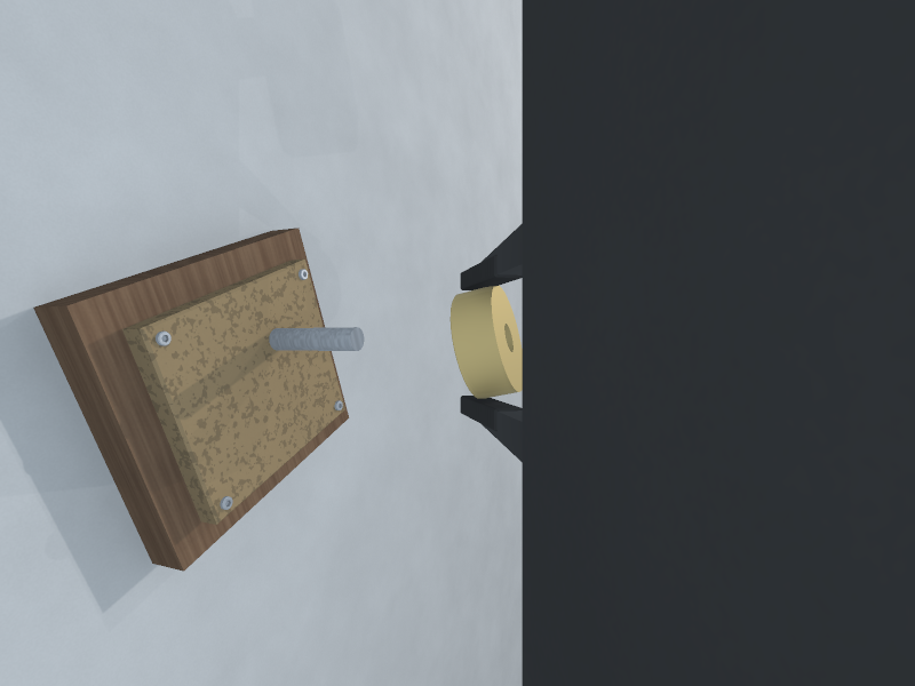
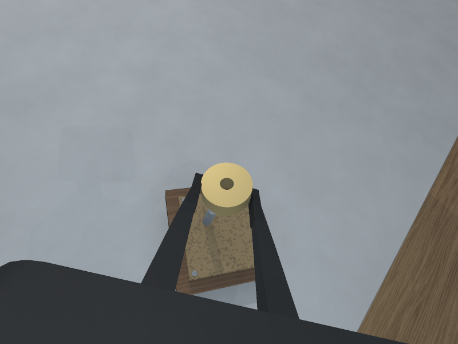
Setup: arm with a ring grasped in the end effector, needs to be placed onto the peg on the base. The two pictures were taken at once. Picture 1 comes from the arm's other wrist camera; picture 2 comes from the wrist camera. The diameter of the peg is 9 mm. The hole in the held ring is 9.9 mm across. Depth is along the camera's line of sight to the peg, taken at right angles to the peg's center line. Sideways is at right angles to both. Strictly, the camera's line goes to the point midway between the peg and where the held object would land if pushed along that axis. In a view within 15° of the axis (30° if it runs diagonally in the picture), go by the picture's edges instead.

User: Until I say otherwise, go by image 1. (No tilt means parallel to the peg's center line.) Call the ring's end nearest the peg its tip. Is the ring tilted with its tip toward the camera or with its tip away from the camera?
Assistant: It's tilted 6° with its tip toward the camera.
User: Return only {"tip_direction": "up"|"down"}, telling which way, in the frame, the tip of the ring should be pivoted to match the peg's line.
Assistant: {"tip_direction": "up"}
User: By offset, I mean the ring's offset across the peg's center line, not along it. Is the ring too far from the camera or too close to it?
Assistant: Too close to the camera, by 1.2 mm.
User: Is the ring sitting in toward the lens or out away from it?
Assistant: in
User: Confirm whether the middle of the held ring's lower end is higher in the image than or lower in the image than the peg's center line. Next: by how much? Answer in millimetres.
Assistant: 2.6 mm lower
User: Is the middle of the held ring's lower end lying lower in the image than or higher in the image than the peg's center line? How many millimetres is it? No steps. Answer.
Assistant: 2.6 mm lower
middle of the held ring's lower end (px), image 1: x=470, y=346
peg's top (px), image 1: x=357, y=339
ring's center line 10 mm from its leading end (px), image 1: x=498, y=340
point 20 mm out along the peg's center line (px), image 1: x=403, y=338
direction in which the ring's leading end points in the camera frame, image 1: [-0.93, 0.21, 0.30]
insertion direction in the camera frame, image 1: [-0.91, 0.00, 0.41]
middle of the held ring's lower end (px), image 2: x=226, y=193
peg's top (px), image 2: x=213, y=209
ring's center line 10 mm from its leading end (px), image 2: x=226, y=186
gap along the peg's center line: 47.0 mm
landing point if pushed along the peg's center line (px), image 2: x=215, y=211
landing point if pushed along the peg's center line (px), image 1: x=355, y=346
